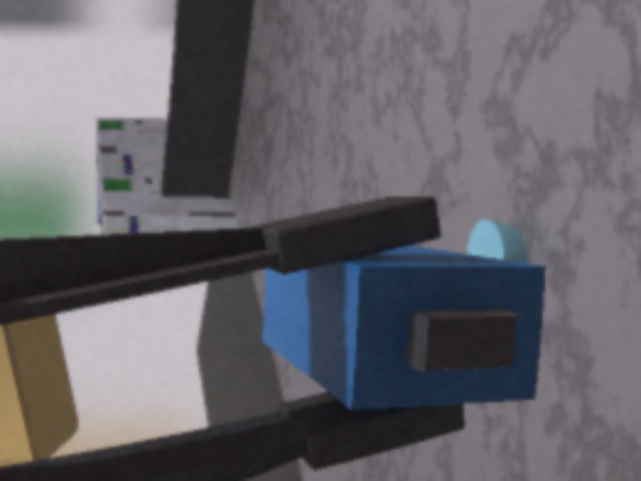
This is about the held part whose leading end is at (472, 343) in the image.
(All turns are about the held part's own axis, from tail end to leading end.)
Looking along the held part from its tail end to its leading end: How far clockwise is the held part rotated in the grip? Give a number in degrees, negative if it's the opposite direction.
-12

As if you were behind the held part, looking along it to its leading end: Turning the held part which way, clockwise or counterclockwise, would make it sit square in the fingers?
clockwise

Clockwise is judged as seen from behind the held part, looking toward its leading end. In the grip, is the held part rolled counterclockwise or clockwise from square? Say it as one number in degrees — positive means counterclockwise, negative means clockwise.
+12

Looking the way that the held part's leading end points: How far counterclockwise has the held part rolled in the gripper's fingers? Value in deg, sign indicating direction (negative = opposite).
+12
